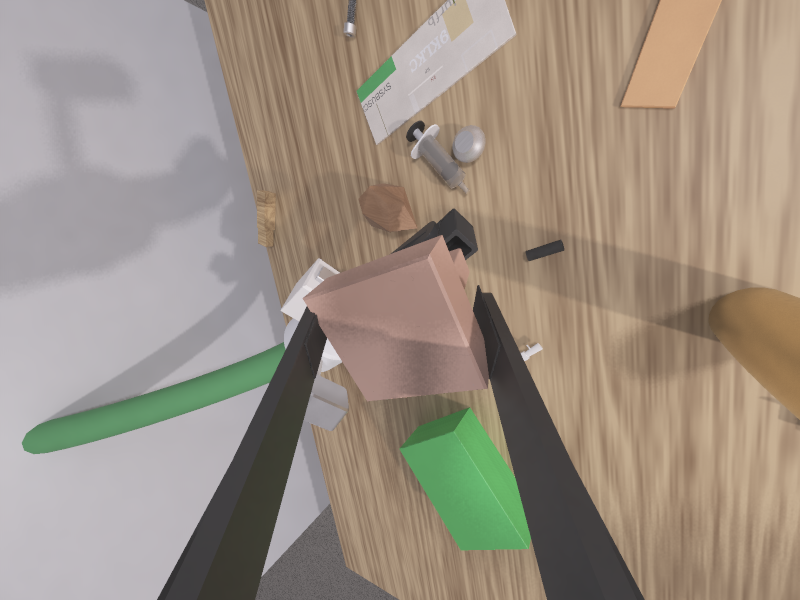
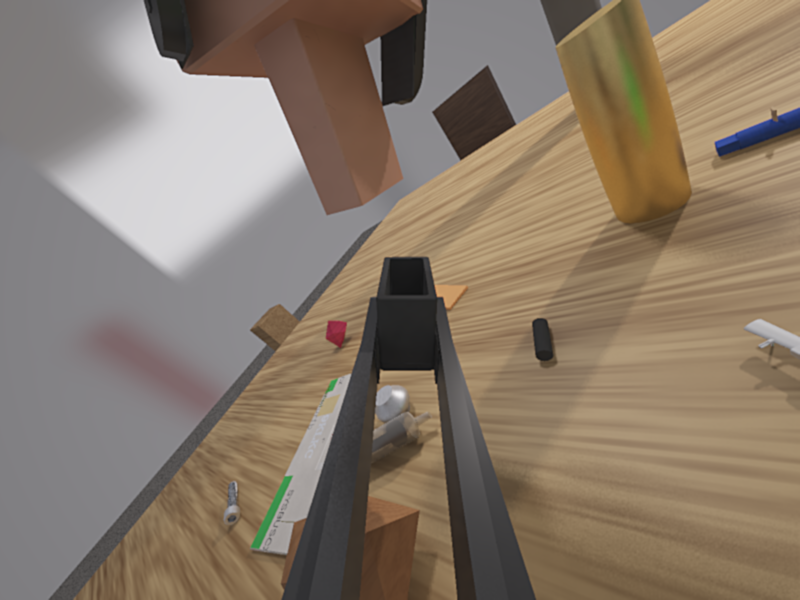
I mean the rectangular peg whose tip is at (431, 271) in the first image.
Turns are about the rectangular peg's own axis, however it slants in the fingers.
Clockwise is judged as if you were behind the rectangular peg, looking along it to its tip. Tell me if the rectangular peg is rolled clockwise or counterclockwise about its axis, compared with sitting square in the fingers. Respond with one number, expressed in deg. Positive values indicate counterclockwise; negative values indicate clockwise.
26
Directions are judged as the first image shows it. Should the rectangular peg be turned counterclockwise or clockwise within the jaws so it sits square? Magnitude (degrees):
clockwise, 26°
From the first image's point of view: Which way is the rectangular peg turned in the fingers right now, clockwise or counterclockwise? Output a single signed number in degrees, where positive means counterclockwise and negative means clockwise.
26
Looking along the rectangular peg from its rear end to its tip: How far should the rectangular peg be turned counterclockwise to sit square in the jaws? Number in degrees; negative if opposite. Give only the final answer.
-26
